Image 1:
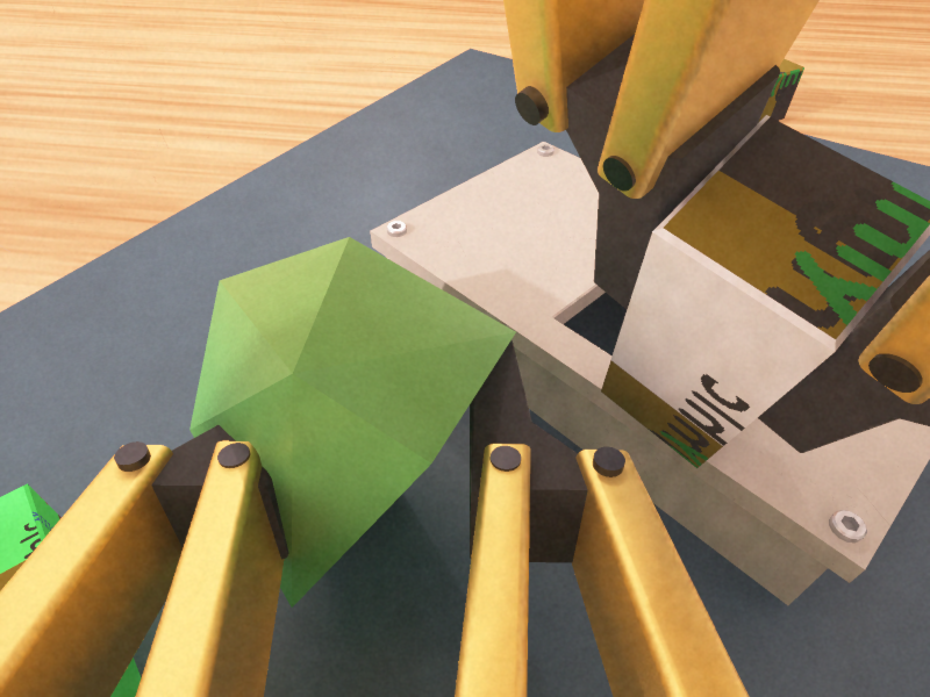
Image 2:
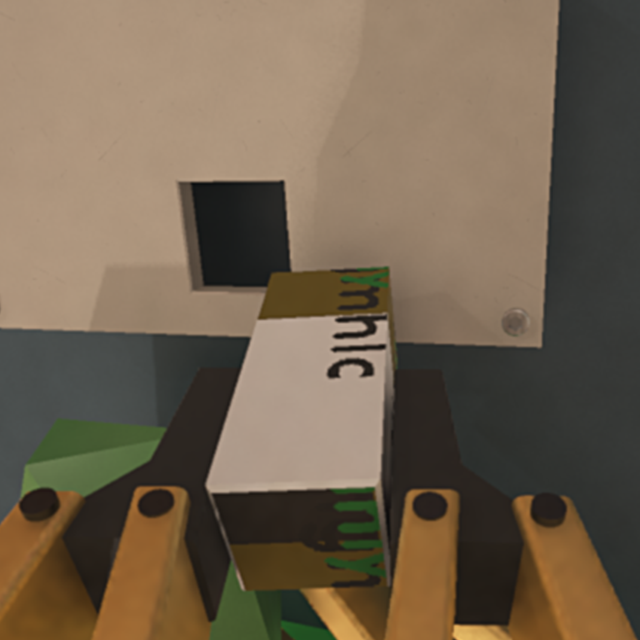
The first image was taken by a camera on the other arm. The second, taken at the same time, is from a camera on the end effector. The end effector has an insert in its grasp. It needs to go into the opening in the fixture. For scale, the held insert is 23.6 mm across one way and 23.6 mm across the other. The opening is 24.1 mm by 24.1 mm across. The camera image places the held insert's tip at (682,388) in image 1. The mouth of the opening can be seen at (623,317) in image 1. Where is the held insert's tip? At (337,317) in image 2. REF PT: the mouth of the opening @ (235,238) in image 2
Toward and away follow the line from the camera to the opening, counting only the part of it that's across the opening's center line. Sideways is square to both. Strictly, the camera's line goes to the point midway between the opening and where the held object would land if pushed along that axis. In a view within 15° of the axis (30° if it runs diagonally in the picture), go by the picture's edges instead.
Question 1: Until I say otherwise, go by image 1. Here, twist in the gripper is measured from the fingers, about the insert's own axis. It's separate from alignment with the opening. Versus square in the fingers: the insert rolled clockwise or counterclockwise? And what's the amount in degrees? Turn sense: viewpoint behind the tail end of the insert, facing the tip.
4.1° counterclockwise
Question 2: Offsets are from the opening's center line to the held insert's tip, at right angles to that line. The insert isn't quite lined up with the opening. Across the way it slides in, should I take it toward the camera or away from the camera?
away
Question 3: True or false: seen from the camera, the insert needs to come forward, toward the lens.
False
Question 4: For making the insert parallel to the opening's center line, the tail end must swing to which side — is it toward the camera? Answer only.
No
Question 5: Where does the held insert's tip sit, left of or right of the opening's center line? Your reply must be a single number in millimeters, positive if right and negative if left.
17
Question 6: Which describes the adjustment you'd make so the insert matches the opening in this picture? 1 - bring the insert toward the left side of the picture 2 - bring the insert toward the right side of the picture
1
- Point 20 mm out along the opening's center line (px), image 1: (640,252)
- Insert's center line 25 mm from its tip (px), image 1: (717,338)
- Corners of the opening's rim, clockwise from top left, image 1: (553,317), (612,273), (692,318), (635,369)
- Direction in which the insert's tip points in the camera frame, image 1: [0.11, 0.40, 0.91]
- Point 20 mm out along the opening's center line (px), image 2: (192,254)
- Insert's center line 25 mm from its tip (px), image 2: (326,392)
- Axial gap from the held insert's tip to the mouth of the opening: 6 mm
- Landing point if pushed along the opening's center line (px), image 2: (345,309)
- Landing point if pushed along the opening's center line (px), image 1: (674,408)
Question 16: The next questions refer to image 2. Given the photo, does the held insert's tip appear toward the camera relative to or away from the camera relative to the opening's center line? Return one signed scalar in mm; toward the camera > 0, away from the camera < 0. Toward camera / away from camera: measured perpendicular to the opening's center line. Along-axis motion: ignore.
14
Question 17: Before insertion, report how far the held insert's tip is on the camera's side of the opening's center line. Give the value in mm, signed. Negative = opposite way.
14
